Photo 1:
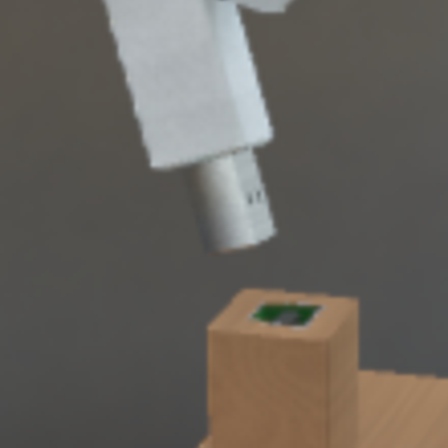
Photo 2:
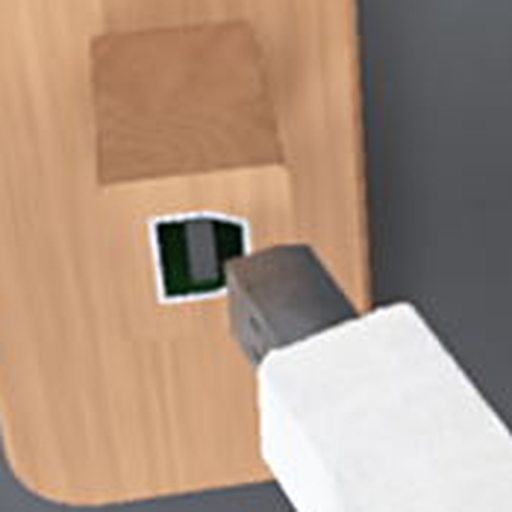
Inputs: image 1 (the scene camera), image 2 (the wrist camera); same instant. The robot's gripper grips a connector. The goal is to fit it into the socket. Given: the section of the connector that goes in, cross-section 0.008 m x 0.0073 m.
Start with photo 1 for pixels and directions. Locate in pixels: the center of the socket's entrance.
[284, 314]
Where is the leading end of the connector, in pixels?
[239, 246]
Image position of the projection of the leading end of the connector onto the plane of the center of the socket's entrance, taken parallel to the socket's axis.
[240, 319]
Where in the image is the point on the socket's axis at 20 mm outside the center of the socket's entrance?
[284, 167]
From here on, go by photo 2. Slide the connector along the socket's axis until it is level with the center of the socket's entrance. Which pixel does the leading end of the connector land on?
[254, 215]
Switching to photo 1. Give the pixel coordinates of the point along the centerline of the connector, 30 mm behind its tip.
[175, 19]
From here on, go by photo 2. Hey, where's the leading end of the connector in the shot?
[267, 281]
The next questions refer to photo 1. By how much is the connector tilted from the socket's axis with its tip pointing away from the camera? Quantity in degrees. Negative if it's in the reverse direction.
-14
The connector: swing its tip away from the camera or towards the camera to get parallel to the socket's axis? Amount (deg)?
away, 14°
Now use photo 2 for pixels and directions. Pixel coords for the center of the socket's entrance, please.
[202, 255]
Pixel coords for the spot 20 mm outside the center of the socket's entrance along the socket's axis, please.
[223, 401]
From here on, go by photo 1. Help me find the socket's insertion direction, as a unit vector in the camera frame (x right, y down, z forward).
[-0.06, 0.94, 0.34]
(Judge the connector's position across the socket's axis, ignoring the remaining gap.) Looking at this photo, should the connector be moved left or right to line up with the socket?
It should be moved right.
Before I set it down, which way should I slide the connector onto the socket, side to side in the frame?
Right
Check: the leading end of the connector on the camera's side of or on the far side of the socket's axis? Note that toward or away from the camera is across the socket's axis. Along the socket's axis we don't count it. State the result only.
camera's side
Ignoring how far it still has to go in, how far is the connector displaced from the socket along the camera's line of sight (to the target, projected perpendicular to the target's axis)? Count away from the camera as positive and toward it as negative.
-2 mm
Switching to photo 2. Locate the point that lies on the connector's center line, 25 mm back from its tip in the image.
[417, 496]
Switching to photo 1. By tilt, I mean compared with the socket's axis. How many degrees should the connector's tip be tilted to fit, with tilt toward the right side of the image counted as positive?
-15°
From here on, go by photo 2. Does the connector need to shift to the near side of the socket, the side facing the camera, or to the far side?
far
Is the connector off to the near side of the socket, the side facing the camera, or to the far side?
near
